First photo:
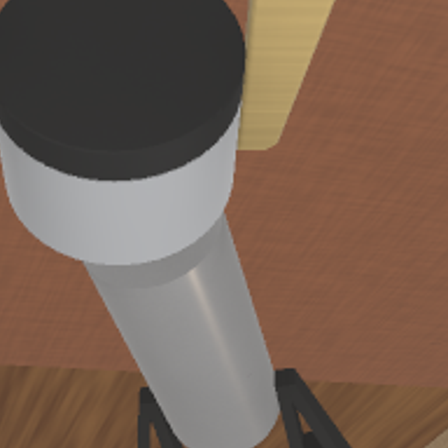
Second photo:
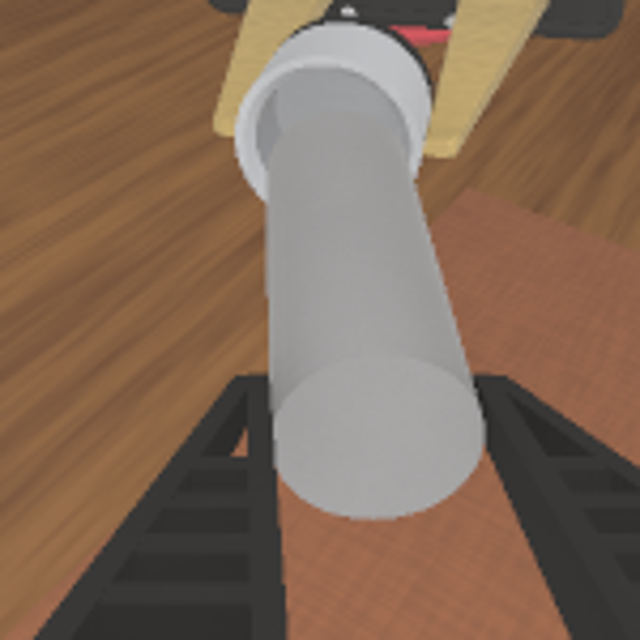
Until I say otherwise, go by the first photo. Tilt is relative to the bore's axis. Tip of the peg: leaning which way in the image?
Left
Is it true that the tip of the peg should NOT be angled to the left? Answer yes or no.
yes
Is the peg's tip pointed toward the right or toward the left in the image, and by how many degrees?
Toward the left, 13.9°
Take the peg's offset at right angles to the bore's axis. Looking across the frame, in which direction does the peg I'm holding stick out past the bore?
To the right.
